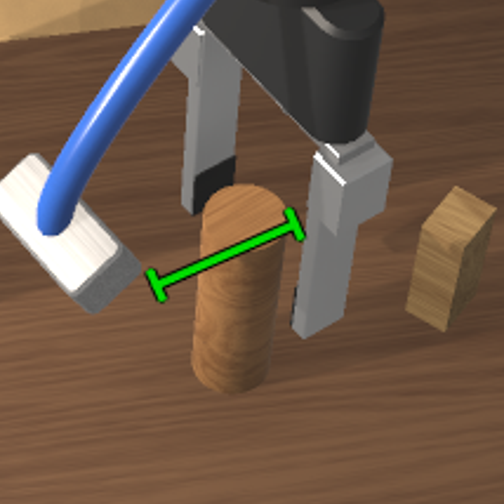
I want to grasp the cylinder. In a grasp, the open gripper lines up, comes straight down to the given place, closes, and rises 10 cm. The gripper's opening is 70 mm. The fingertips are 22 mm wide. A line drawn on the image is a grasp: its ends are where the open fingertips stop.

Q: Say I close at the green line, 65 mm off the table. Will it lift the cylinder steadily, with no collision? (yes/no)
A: yes
